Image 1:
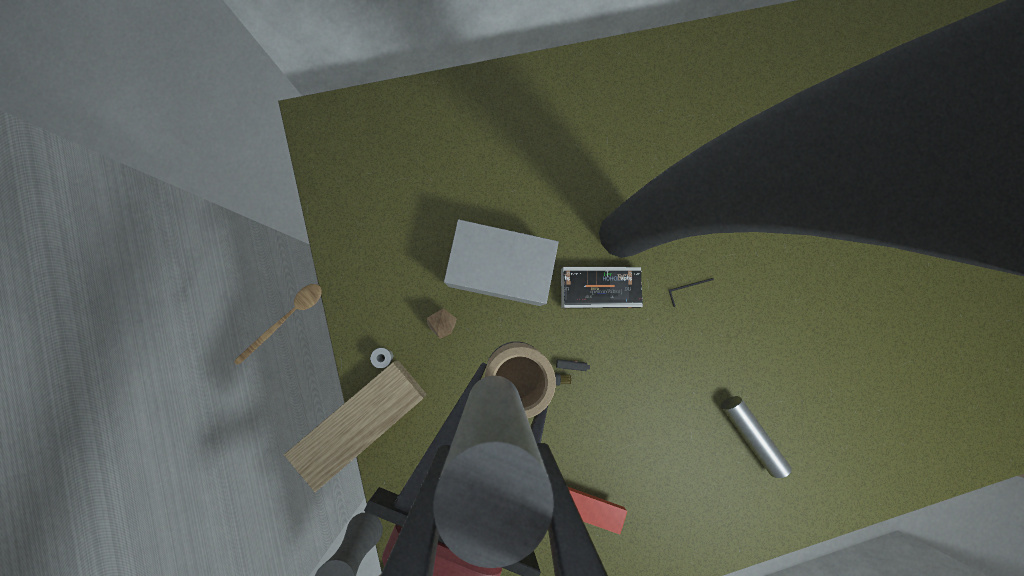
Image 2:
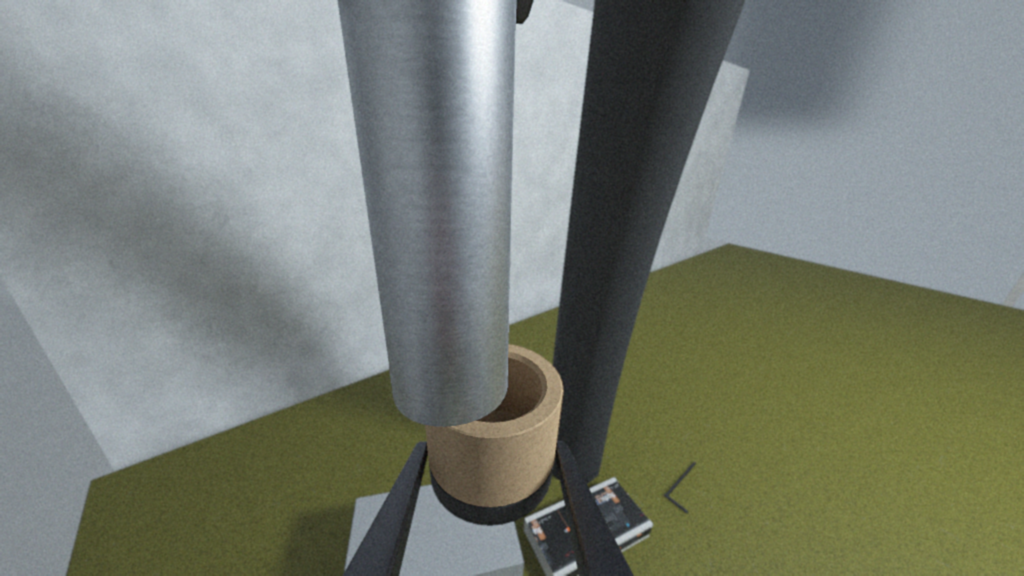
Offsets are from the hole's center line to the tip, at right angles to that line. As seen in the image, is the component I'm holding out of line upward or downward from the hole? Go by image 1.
downward

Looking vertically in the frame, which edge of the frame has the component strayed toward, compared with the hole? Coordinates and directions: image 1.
The bottom edge

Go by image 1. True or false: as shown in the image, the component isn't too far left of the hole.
False

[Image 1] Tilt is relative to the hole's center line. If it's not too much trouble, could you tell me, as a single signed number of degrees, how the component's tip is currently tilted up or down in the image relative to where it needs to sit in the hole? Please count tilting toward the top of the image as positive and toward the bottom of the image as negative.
-2°
